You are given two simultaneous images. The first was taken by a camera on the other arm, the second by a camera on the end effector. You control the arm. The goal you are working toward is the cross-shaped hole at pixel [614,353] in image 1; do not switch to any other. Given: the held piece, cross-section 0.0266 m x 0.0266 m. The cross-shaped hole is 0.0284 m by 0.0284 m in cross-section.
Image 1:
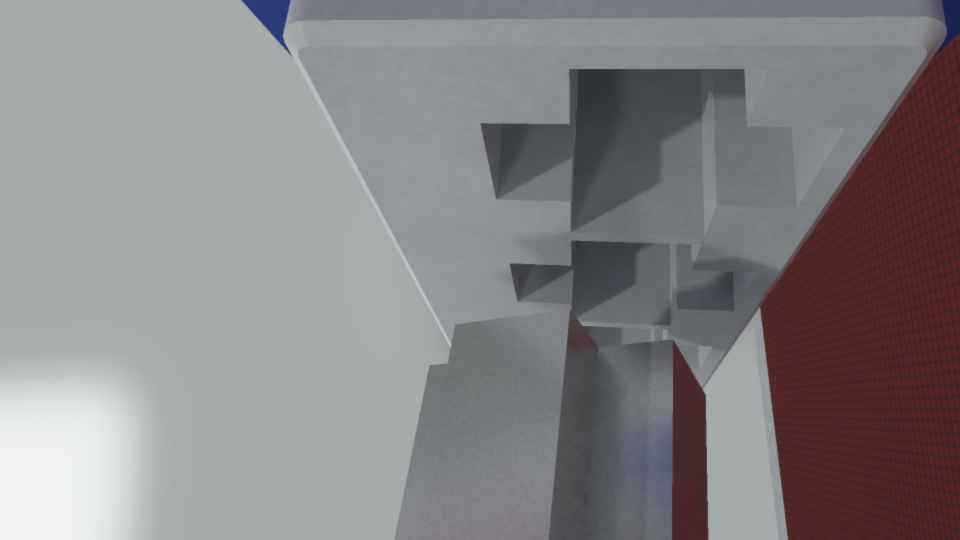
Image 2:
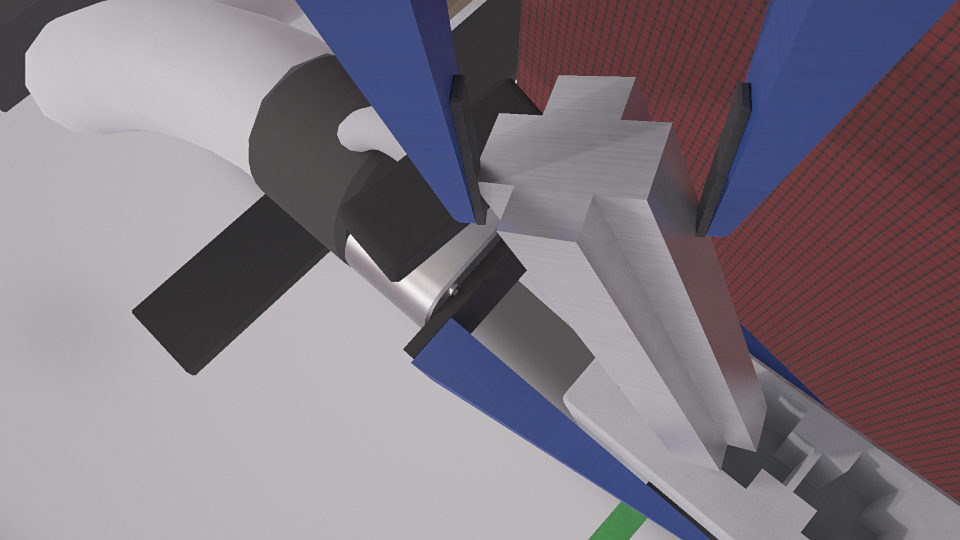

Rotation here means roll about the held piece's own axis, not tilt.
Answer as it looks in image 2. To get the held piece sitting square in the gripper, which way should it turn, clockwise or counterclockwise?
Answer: counterclockwise

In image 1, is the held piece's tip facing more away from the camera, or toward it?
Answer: away

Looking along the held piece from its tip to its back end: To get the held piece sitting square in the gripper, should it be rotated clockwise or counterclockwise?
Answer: clockwise

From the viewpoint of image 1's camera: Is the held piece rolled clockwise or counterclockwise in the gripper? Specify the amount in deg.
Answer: clockwise, 15.3°
